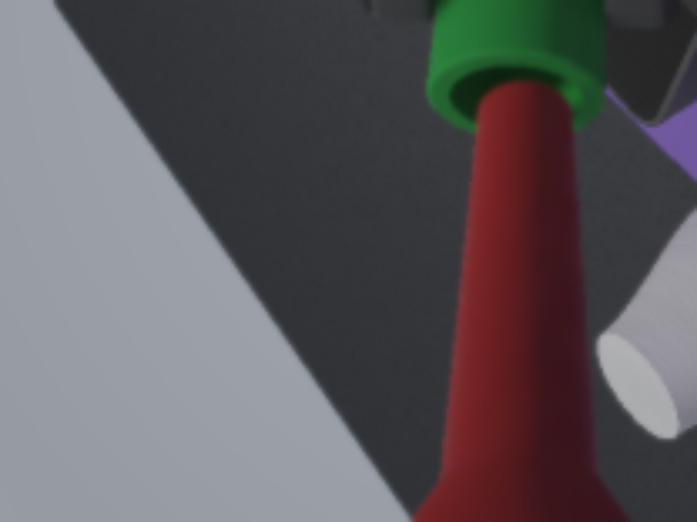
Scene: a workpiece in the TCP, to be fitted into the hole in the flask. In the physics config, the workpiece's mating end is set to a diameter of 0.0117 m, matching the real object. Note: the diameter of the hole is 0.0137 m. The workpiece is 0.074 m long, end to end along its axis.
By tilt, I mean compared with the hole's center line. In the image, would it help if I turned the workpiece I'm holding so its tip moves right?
Yes
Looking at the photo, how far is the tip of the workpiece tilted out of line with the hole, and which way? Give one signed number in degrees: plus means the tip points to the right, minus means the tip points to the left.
-2°
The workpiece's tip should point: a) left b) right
b
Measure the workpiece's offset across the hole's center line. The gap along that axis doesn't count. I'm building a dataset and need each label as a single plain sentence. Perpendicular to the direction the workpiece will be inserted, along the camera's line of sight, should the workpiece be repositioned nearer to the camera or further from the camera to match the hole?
It should be repositioned further from the camera.
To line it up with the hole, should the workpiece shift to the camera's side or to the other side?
the other side
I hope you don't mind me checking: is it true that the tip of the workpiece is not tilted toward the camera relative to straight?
Yes
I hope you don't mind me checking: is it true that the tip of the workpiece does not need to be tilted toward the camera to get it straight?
No
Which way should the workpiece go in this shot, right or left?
It should go left.
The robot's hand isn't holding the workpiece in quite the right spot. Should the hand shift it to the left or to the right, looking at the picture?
It should shift it to the left.
